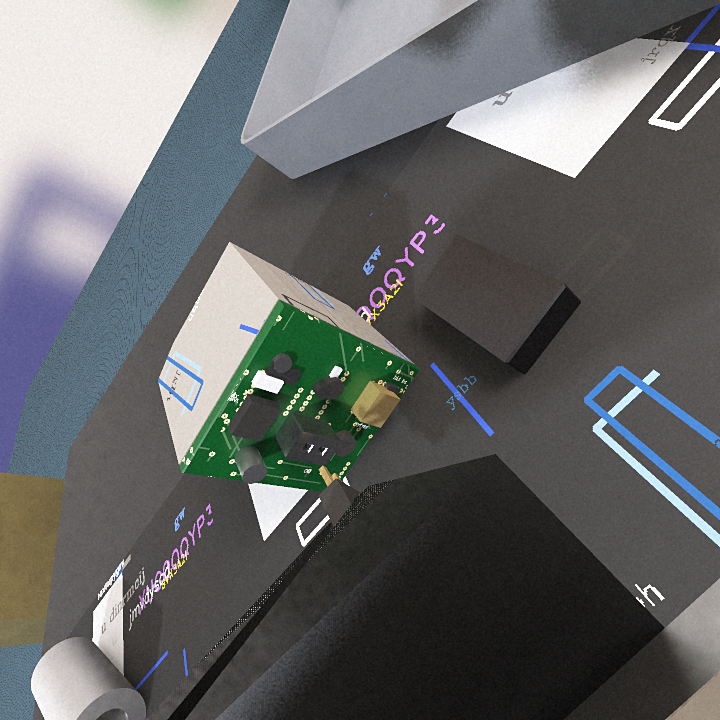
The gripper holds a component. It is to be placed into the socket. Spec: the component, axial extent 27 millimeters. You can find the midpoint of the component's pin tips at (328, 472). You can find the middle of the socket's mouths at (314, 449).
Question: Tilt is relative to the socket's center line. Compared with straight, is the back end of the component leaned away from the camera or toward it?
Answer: Toward the camera
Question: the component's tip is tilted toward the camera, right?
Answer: no
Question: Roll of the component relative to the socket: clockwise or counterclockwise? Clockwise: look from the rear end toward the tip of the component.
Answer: clockwise
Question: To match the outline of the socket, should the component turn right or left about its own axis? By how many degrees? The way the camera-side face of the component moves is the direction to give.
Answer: left, 15°
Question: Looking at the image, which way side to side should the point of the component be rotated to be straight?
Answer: Left
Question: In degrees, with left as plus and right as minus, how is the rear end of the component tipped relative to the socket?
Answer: +2°
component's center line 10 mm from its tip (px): (344, 500)
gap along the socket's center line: 9 mm
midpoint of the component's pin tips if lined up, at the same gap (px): (328, 471)
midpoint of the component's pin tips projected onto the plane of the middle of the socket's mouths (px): (314, 449)
